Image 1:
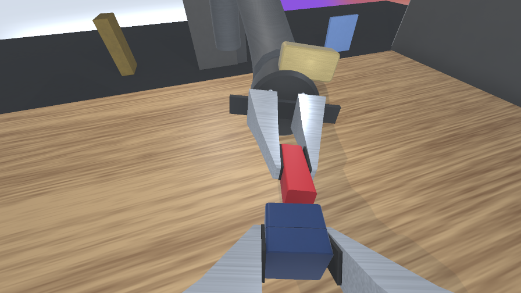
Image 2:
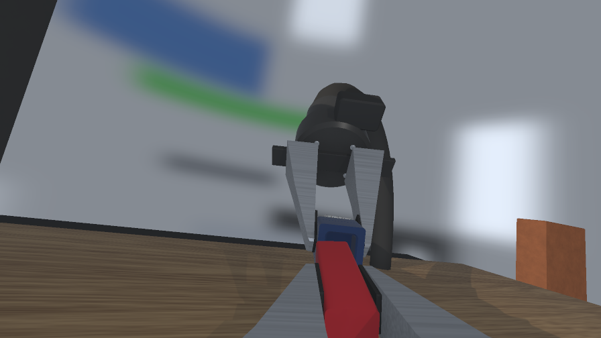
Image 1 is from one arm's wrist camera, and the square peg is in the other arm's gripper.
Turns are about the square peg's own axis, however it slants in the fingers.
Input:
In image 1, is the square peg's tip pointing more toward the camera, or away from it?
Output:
toward
